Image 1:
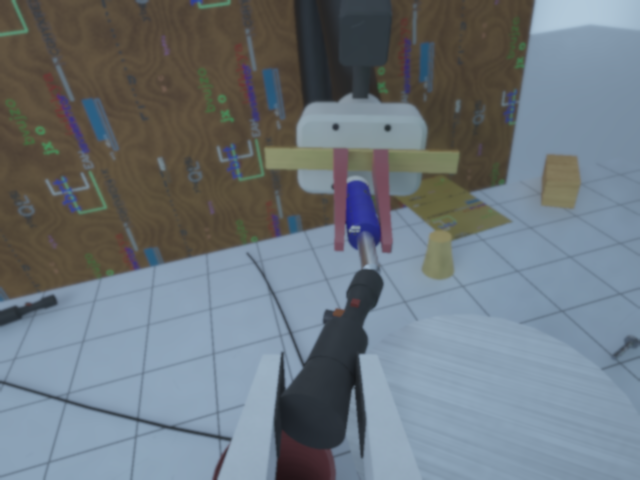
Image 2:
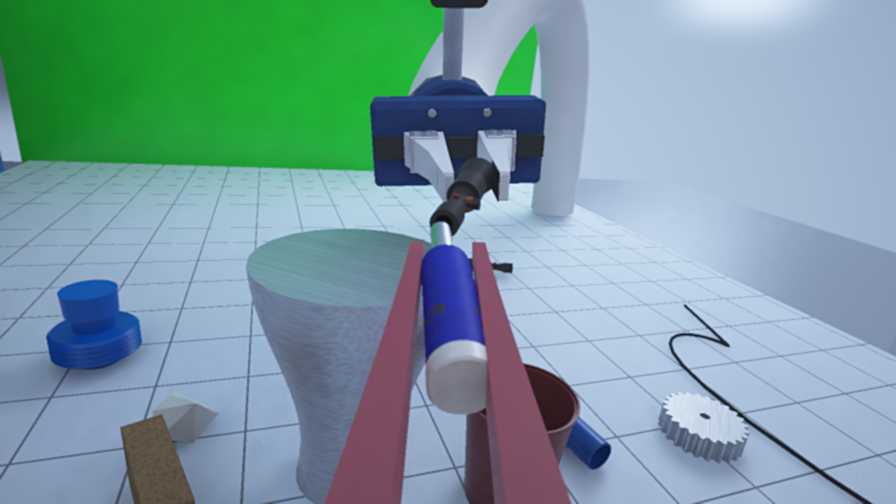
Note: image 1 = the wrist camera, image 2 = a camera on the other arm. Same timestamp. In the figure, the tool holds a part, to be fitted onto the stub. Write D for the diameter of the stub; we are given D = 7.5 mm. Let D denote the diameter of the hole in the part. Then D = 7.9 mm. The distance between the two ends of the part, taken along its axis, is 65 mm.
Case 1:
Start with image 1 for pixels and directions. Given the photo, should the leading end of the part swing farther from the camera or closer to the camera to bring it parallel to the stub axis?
closer
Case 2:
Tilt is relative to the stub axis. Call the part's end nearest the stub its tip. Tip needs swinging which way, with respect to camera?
Toward the camera.
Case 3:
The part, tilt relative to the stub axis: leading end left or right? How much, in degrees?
right, 18°
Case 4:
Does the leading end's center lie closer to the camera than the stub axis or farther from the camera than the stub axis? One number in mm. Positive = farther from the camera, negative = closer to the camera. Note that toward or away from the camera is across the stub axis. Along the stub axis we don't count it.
-0.4
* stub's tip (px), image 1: (371, 273)
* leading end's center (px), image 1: (368, 281)
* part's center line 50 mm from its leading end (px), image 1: (328, 377)
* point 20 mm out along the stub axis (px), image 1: (377, 306)
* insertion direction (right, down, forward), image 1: [0.00, -0.49, 0.87]
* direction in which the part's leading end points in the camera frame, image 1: [0.32, -0.45, 0.83]
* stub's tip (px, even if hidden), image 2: (439, 230)
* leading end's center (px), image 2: (443, 224)
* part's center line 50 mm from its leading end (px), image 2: (471, 185)
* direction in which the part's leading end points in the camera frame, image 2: [-0.25, 0.42, -0.87]
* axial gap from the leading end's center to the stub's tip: 5.3 mm
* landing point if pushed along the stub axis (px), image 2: (444, 229)
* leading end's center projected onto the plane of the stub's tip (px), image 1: (367, 273)
